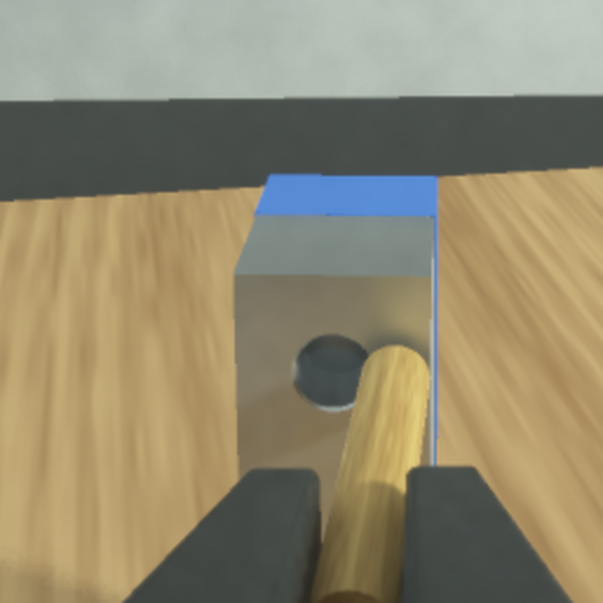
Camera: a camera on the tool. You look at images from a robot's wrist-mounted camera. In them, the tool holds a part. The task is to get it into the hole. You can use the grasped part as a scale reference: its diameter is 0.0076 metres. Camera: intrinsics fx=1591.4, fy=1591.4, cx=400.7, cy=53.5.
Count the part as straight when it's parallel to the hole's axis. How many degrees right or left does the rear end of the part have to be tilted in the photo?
2° right.
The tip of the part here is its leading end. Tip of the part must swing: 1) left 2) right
1
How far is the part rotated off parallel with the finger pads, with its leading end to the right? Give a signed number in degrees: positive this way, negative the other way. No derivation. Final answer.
+3
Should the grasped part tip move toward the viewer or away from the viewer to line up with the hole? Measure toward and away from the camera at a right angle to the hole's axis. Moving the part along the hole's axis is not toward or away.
Away
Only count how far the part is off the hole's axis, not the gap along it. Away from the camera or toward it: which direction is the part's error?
Toward the camera.
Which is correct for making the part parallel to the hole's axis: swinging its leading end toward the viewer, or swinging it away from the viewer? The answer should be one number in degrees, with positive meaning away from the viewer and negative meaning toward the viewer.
+1
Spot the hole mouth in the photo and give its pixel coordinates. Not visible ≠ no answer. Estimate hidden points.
(332, 373)
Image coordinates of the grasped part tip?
(395, 377)
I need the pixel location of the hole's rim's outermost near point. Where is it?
(337, 337)
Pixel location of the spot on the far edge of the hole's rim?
(327, 408)
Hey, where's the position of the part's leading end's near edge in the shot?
(400, 346)
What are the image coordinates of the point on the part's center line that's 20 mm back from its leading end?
(380, 464)
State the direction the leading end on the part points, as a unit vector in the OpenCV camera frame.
[0.07, -0.23, 0.97]
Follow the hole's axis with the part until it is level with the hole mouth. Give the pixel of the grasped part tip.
(396, 370)
